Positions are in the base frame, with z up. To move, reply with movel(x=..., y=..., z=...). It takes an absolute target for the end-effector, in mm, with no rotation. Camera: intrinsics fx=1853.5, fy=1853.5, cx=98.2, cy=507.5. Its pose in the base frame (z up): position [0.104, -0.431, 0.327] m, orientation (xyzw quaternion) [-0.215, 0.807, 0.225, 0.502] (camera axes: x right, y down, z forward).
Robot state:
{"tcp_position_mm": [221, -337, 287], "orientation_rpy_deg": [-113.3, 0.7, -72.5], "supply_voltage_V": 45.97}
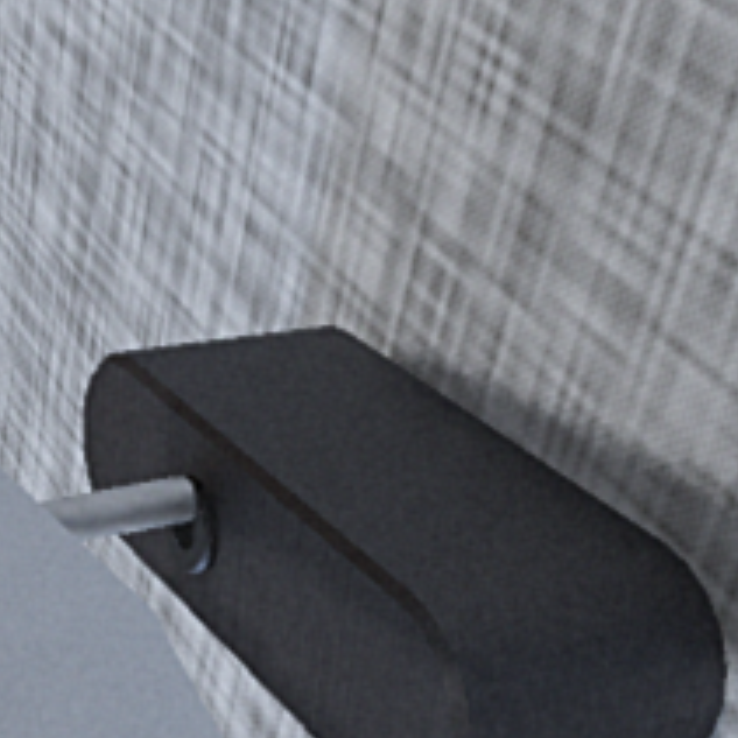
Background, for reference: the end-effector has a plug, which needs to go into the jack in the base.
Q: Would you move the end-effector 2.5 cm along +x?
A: movel(x=246, y=-337, z=287)
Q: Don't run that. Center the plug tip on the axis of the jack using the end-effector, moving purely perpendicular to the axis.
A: movel(x=222, y=-333, z=287)
